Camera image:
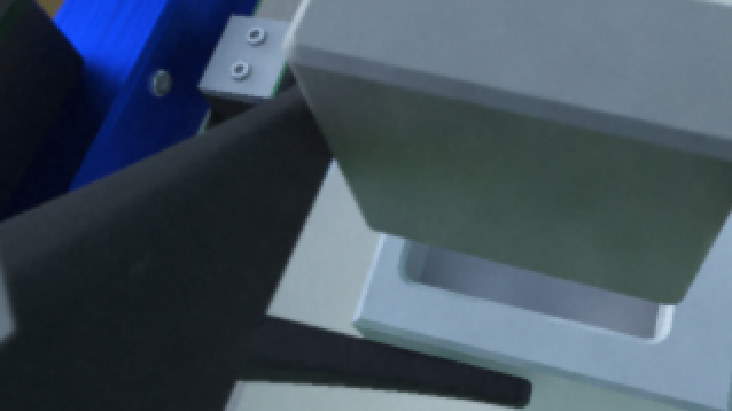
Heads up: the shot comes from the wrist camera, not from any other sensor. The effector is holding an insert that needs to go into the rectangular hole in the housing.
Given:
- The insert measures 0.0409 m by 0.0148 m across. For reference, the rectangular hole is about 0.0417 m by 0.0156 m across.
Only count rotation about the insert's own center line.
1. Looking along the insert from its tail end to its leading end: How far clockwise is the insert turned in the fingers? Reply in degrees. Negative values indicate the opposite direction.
15
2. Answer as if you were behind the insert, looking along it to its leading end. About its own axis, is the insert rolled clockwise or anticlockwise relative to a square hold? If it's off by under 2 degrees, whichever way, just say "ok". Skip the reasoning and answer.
clockwise
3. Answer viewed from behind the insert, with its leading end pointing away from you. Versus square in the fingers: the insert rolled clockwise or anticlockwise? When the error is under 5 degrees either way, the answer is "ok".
clockwise
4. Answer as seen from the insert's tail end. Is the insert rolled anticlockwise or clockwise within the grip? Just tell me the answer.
clockwise
